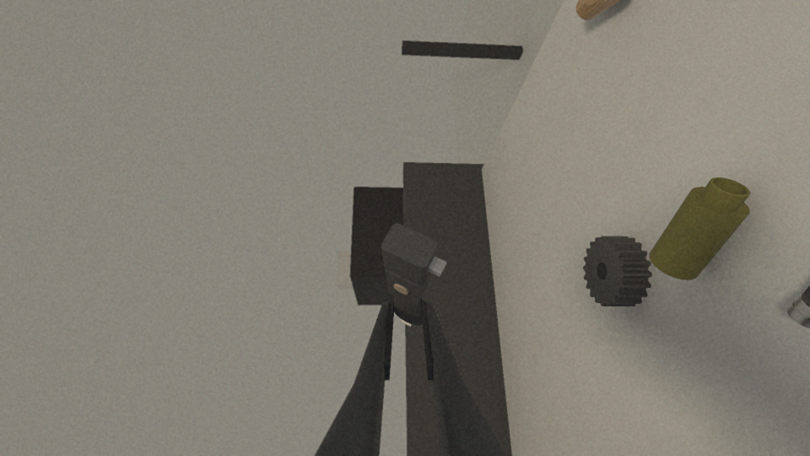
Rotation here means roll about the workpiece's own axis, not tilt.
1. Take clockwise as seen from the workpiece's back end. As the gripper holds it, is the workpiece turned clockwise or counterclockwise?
Clockwise

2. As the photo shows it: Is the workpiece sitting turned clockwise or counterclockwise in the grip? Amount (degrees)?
Clockwise, 28°
